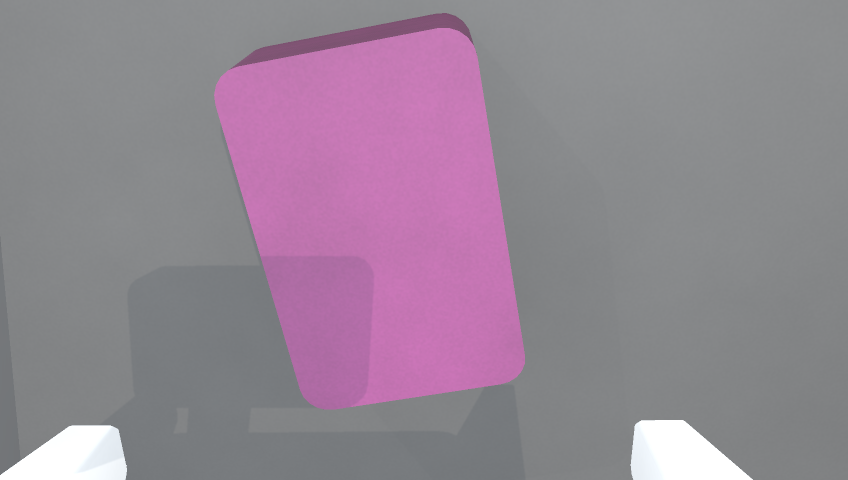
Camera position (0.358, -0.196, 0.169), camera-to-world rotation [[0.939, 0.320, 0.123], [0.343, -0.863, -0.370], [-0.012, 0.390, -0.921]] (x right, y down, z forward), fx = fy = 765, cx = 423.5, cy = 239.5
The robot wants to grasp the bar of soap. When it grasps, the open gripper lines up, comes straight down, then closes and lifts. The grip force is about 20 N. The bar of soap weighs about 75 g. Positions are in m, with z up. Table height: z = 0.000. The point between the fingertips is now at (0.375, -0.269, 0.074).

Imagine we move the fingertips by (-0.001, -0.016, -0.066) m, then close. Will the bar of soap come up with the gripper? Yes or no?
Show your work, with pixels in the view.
Open fingertips: (209, 322) and (534, 318)
Their height above the table: 0.008 m
Way in: clear.
The fingers overlap it by 0.015 m from their tips.
Width at the pads: 0.051 m
Once gripped, the pads press on it head-on.
Weight: about 75 g
Center of mass: (383, 218), 0.028 m horizontally from the middle of where it's gripped
The pads can hold that.
Answer: Yes
